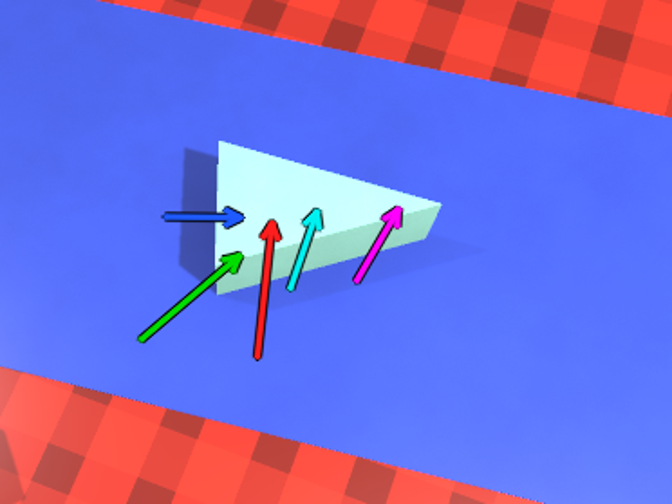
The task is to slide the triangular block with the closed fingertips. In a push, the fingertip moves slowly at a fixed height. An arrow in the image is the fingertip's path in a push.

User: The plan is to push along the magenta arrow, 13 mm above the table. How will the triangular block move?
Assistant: It slides, and turns counterclockwise by about 25° (seen from above).
